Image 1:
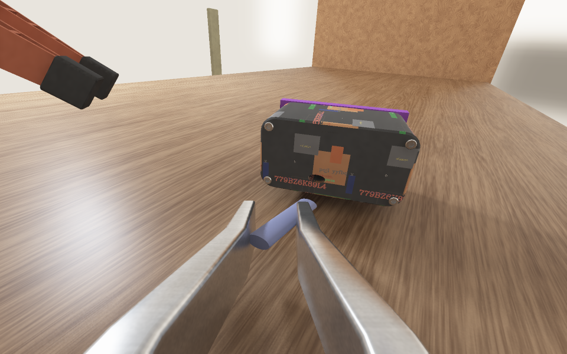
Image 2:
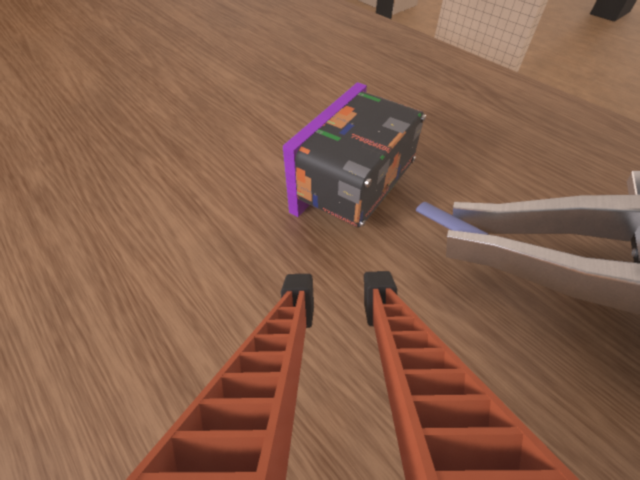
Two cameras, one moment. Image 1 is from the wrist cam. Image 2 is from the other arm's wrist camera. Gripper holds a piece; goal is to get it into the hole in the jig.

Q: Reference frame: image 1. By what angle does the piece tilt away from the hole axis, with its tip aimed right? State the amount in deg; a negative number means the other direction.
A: 17
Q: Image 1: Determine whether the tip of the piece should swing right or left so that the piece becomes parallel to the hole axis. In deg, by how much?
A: 17° left
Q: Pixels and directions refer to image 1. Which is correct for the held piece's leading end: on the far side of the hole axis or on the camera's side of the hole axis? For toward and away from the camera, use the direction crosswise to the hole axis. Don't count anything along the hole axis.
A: far side
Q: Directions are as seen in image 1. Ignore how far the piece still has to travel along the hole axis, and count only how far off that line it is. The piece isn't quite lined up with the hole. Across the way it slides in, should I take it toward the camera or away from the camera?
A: toward
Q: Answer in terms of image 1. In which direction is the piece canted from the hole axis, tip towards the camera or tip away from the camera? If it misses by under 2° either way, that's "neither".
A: away
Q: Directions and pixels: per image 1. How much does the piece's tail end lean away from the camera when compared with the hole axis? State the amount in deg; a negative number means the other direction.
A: -8
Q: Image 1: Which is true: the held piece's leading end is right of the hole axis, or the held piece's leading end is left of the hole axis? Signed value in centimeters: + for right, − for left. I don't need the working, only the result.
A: -0.07
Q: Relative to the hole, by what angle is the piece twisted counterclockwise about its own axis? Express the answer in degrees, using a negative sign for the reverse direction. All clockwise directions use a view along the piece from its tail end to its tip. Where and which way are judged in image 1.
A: 1
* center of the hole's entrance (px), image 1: [316, 178]
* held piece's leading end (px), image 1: [307, 203]
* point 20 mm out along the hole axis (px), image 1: [311, 195]
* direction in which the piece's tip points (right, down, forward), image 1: [0.49, -0.22, 0.85]
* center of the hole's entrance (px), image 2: [385, 188]
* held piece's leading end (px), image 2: [421, 206]
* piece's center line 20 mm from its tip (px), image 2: [447, 220]
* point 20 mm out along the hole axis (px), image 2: [412, 200]
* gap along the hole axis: 2.63 cm
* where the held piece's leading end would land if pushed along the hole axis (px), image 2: [384, 190]
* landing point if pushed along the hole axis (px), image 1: [314, 180]
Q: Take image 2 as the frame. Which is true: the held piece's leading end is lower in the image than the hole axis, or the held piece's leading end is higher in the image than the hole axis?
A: lower
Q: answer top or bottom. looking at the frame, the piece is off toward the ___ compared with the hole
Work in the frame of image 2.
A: bottom
